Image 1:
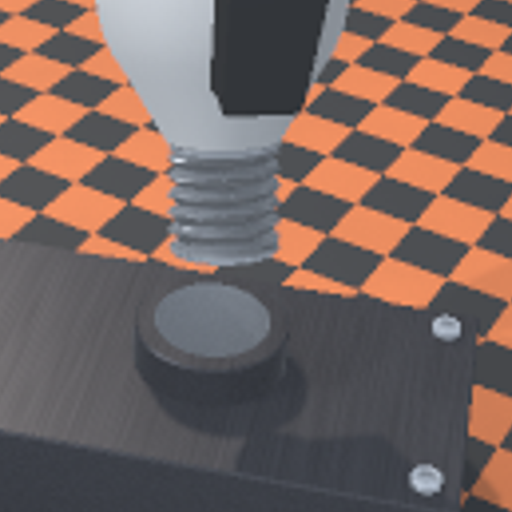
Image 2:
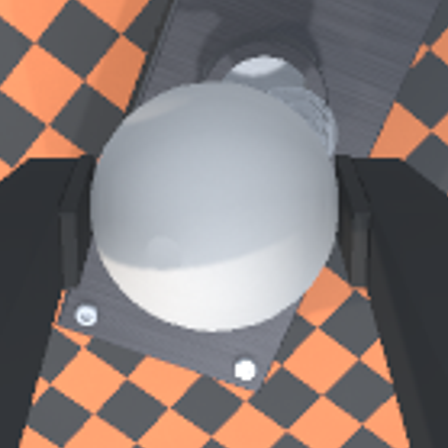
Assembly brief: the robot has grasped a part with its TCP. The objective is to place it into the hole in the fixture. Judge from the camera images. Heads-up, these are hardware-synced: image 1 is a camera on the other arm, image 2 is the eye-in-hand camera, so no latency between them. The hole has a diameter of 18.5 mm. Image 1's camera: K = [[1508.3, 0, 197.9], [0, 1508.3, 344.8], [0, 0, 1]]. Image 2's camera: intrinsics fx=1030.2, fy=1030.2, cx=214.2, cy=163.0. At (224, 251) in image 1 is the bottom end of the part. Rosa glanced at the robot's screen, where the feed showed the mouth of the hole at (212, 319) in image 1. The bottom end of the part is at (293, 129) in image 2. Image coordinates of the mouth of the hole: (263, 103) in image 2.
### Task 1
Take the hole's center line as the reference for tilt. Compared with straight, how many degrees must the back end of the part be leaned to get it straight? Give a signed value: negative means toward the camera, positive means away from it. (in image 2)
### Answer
+5°
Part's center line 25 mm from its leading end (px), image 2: (245, 175)
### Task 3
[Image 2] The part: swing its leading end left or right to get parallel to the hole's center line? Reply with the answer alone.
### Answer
Left
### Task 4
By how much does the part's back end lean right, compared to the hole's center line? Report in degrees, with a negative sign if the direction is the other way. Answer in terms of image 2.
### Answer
-21
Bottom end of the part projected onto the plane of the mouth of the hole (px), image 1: (218, 337)
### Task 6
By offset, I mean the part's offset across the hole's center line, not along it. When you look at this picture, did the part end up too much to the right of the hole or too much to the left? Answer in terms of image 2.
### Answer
right
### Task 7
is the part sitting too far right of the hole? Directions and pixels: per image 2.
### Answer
yes
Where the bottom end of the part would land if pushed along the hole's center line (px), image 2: (286, 102)
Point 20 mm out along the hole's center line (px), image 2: (268, 136)
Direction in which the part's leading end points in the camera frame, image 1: [0.01, 0.95, 0.33]
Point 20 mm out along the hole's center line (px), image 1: (219, 216)
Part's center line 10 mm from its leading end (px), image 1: (224, 186)
